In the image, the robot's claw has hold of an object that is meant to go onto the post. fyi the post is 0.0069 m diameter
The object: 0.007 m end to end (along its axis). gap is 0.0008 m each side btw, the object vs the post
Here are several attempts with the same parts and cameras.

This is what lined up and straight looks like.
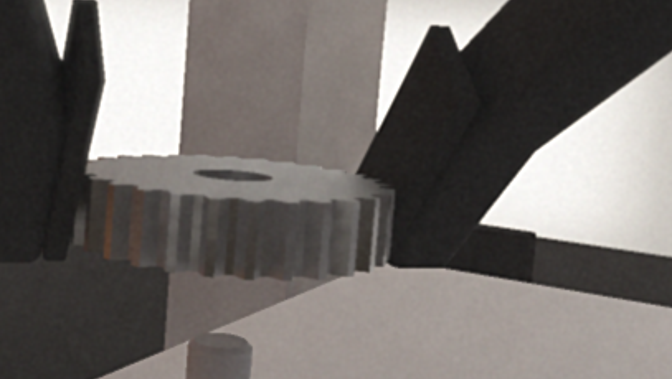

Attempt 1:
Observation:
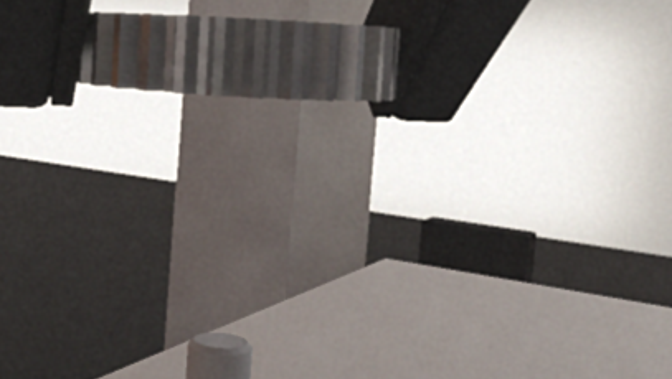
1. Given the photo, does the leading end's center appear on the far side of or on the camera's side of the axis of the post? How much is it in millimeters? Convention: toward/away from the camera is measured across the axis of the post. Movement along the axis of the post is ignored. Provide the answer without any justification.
Far side, 1.9 mm
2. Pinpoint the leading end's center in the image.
(234, 89)
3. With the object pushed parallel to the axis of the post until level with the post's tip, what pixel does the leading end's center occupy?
(216, 335)

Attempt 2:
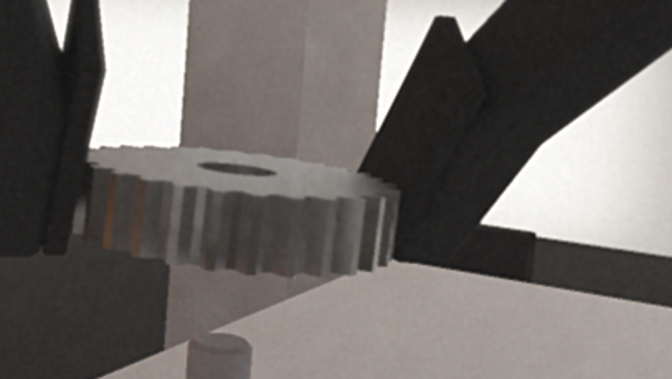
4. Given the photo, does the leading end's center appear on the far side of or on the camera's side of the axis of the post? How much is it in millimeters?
Camera's side, 1.6 mm
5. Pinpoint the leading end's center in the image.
(228, 237)
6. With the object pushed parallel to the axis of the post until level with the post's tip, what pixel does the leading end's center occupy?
(220, 344)

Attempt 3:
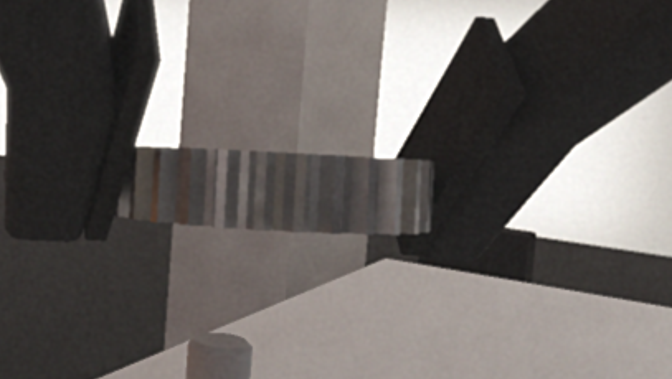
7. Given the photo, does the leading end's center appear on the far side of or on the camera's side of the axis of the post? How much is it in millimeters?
Far side, 1.0 mm
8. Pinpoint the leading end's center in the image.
(268, 220)
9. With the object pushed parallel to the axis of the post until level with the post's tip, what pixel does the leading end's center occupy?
(259, 340)
